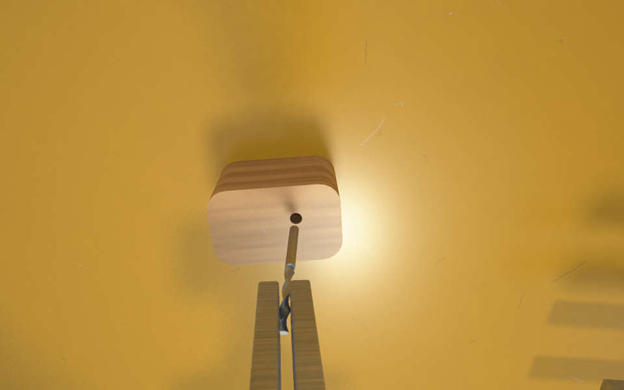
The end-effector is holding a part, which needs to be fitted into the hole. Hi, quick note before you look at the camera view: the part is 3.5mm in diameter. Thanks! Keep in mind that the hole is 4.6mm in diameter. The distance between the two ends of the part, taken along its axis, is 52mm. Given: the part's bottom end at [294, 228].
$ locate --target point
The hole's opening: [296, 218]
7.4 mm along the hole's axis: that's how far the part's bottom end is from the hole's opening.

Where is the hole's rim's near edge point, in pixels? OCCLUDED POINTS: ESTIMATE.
[296, 213]
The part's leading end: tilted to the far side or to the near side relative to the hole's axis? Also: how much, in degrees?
Near side, 8°
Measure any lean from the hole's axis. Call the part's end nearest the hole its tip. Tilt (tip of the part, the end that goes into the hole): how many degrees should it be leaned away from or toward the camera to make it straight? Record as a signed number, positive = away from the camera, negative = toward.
8°
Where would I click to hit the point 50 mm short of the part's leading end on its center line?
[283, 327]
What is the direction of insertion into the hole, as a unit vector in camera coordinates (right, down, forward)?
[-0.02, -0.40, 0.92]
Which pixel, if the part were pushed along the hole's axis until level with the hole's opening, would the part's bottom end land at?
[294, 220]
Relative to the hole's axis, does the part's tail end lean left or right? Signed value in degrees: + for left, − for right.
3
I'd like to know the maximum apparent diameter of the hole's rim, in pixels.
12 px
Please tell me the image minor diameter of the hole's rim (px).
10 px
